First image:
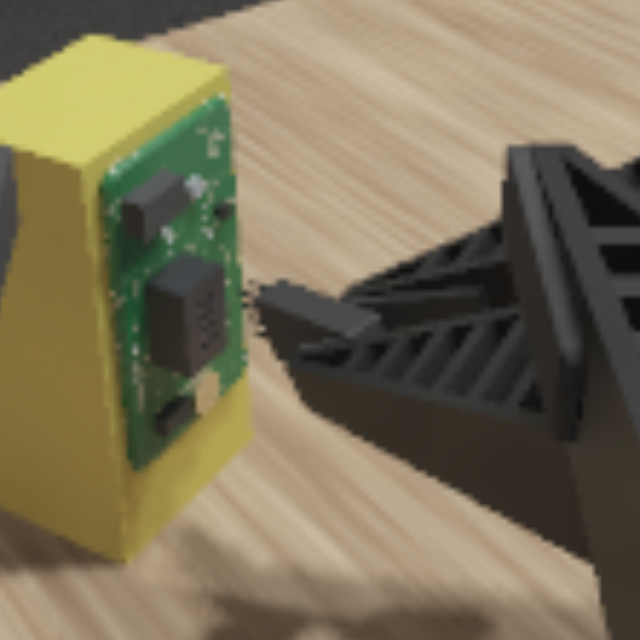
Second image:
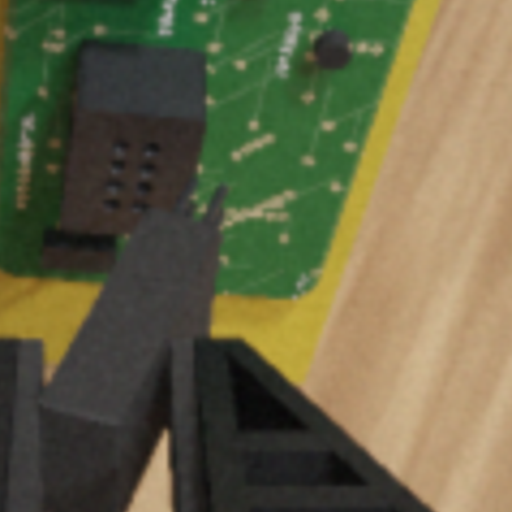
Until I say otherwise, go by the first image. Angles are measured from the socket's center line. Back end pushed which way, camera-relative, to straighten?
Away from the camera.

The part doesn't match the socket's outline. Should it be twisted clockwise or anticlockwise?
clockwise

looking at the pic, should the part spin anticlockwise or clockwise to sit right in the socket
clockwise

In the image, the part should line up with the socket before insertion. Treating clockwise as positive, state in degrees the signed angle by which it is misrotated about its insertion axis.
-7°

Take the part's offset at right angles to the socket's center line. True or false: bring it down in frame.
True

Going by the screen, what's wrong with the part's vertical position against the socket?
It's high

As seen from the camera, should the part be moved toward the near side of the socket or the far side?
near
